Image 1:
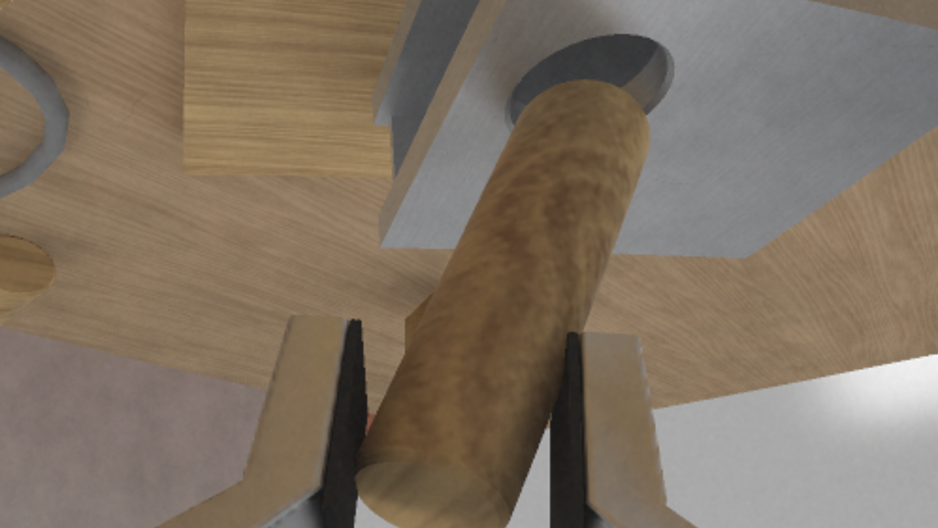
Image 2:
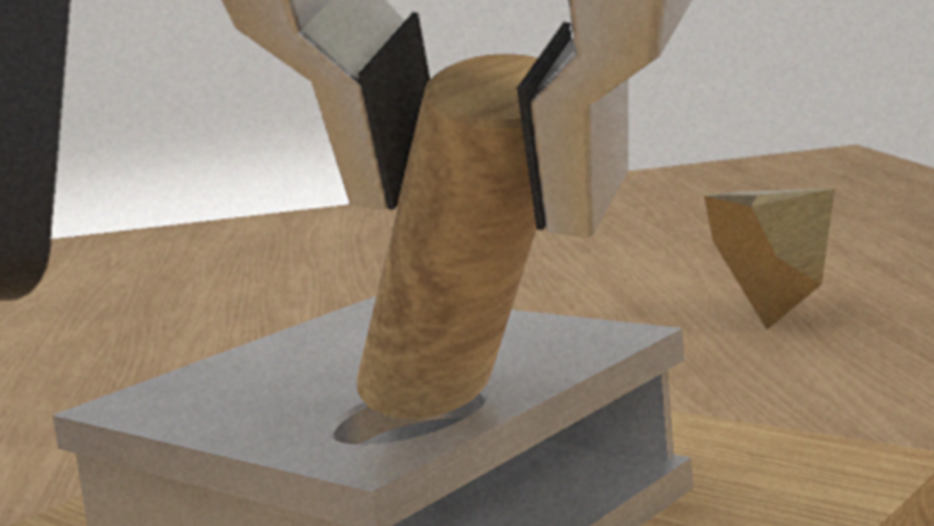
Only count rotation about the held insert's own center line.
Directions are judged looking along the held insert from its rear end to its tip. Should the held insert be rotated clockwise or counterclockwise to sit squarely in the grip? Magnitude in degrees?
counterclockwise, 17°
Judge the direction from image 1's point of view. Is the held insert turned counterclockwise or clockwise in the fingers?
clockwise
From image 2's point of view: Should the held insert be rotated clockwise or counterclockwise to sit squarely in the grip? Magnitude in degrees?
counterclockwise, 17°
